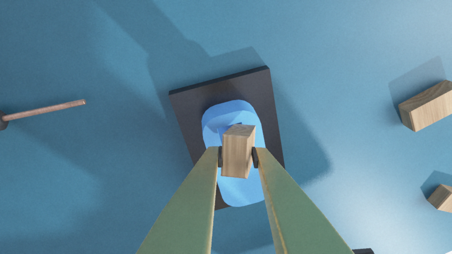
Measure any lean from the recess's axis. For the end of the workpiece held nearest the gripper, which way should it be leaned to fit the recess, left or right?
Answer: right

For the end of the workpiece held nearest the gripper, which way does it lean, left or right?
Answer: left

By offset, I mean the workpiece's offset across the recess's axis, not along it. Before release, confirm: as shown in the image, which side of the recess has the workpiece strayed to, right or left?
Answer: Right

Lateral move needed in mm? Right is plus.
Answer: -5.9 mm

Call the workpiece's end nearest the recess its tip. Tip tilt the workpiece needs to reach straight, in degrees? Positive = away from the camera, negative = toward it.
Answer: -24°

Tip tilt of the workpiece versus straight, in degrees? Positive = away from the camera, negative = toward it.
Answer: +24°

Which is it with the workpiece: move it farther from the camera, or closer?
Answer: Move it farther from the camera, 1.8 mm.

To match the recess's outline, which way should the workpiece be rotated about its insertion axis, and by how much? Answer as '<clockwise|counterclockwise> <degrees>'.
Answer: counterclockwise 15
